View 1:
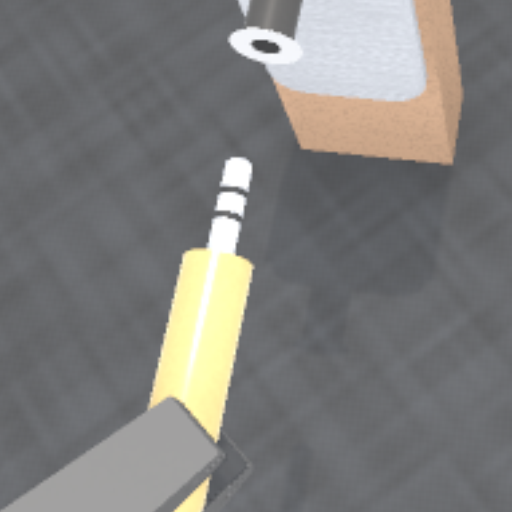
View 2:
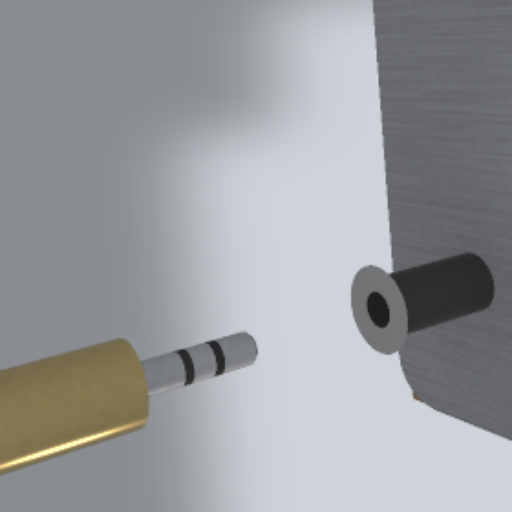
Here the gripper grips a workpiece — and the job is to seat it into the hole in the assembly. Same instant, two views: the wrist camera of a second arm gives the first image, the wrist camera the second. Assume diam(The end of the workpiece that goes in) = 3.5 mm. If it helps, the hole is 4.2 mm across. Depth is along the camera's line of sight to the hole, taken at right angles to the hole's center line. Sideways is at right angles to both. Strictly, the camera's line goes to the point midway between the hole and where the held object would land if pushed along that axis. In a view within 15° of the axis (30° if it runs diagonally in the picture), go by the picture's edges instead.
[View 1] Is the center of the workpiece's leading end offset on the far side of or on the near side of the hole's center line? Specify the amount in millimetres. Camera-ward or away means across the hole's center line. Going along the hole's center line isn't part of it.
0 mm
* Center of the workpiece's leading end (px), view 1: [240, 160]
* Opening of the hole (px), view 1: [265, 46]
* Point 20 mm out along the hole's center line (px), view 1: [235, 180]
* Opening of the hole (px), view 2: [378, 309]
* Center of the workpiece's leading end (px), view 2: [251, 346]
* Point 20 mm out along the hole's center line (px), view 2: [228, 353]
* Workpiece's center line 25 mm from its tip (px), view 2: [17, 416]
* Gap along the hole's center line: 17 mm
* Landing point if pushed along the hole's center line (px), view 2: [378, 309]
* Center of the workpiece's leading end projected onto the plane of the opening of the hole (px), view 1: [266, 46]
